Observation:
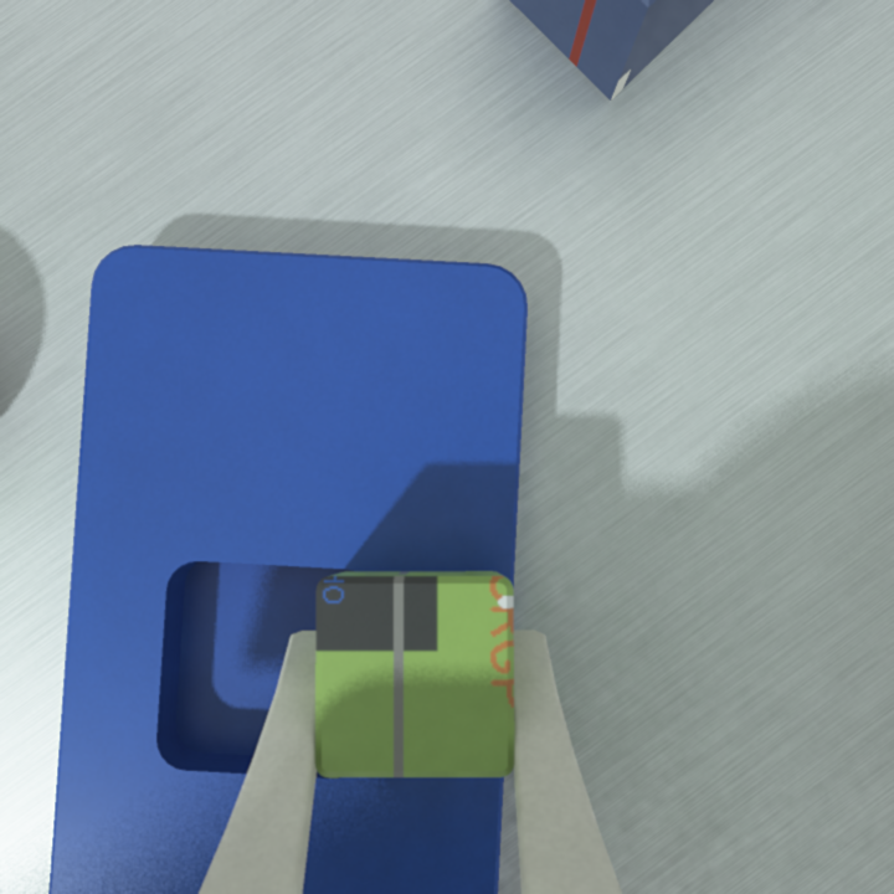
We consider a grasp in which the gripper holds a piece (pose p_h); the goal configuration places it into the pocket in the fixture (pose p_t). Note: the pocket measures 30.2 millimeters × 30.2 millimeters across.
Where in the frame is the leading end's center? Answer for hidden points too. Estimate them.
[419, 657]
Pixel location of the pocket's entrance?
[265, 669]
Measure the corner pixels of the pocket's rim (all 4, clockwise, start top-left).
[168, 559], [375, 570], [363, 780], [154, 769]
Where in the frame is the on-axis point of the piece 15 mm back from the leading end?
[416, 668]
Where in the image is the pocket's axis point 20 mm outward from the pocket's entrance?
[239, 693]
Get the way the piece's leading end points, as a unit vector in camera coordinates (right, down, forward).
[0.00, 0.09, 1.00]
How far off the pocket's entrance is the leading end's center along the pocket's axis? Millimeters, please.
Unclear when looking along the axis: roughly 0 to 8 mm. A look from the side would settle it.
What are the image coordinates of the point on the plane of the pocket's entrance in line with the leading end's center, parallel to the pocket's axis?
[419, 655]
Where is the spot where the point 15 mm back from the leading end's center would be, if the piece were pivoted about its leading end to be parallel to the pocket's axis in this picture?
[416, 673]
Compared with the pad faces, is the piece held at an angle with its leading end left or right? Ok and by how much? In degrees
0.0°
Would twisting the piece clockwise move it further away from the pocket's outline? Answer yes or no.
No
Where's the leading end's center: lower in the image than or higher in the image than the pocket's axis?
higher
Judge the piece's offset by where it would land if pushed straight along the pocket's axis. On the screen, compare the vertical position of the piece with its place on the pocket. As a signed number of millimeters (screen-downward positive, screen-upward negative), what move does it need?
+2 mm
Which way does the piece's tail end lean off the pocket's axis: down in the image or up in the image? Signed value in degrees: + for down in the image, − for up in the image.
-2.2
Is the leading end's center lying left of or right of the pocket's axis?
right
